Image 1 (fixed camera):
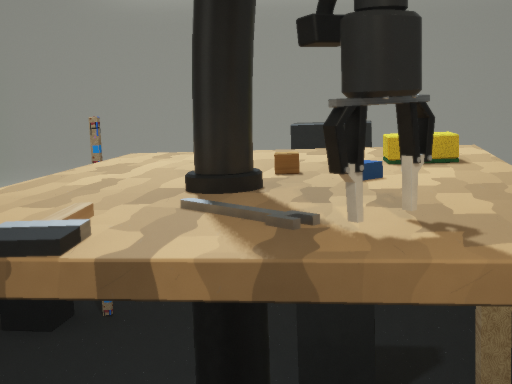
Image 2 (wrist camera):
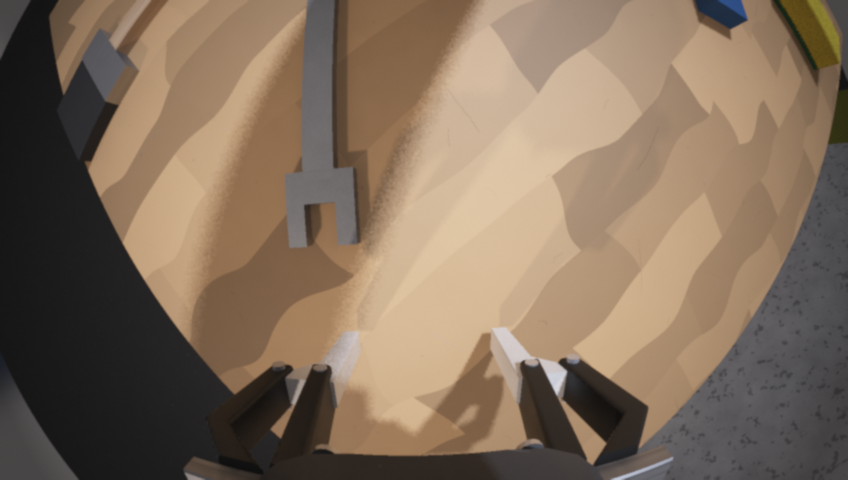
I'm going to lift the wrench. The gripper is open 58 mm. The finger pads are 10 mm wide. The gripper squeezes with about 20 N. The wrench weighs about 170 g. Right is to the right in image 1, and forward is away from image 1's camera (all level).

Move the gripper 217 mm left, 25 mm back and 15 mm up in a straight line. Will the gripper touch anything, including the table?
No
